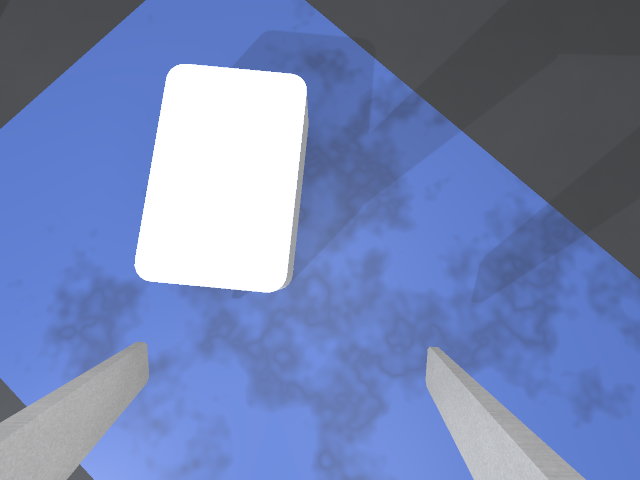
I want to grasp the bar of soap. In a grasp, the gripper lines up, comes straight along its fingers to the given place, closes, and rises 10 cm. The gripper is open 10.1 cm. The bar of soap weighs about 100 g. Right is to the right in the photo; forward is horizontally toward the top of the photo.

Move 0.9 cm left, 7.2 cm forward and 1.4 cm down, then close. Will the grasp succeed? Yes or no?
Yes

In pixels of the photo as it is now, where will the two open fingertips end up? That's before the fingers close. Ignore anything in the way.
(156, 179) and (386, 184)

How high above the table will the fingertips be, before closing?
0.9 cm

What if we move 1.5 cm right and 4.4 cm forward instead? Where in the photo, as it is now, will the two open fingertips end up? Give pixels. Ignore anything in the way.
(195, 240) and (459, 244)

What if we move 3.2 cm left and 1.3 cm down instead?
(85, 351) and (336, 355)

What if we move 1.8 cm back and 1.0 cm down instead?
(159, 402) and (419, 406)

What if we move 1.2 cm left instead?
(115, 360) and (394, 364)

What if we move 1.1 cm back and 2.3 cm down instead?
(175, 371) and (408, 375)

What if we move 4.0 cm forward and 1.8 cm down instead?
(178, 252) and (407, 257)
